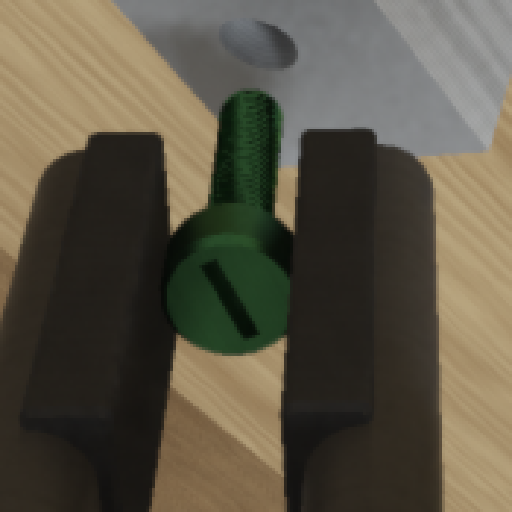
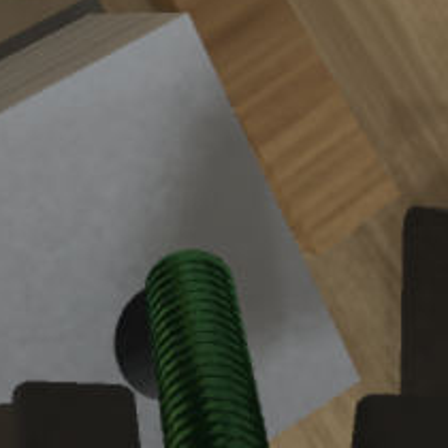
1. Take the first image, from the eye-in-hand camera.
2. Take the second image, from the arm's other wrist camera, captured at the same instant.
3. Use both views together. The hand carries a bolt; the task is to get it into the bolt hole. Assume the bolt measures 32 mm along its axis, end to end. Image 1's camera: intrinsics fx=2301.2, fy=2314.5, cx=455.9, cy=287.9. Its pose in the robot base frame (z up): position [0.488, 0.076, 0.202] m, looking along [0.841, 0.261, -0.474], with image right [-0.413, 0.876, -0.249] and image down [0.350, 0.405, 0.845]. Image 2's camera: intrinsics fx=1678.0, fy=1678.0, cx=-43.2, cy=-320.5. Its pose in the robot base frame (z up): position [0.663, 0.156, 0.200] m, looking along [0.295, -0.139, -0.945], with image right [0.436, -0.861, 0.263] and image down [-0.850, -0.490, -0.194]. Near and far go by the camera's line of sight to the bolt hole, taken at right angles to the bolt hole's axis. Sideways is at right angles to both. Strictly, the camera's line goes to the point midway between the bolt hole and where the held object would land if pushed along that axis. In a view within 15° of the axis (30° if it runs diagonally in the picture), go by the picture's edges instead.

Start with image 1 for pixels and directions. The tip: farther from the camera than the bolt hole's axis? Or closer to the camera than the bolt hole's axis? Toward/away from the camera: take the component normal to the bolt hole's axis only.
farther

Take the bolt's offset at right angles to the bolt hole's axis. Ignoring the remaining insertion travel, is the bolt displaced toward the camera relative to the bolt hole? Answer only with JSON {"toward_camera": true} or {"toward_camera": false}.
{"toward_camera": false}

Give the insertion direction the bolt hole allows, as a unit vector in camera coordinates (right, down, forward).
[0.25, -0.84, 0.47]

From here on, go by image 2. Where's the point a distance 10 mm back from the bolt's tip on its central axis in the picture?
(207, 394)

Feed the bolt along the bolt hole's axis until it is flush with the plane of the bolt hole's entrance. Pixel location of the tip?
(159, 274)

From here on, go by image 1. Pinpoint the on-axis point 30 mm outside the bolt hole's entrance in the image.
(156, 326)

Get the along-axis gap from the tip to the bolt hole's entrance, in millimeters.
5.1

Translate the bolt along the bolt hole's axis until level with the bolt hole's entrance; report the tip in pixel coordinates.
(267, 72)

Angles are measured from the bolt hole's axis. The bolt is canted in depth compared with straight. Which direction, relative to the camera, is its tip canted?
Away from the camera

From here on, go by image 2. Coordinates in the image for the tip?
(189, 286)

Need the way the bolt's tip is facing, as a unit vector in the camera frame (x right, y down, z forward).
[0.02, -0.30, 0.95]

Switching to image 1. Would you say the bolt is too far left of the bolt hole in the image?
No

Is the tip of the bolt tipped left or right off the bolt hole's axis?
left

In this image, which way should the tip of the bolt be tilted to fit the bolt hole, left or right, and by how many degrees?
Right, 6 degrees

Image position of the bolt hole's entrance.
(258, 44)

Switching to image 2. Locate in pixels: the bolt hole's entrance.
(166, 341)

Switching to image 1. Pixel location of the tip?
(251, 116)

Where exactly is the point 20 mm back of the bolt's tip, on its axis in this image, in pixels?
(238, 225)
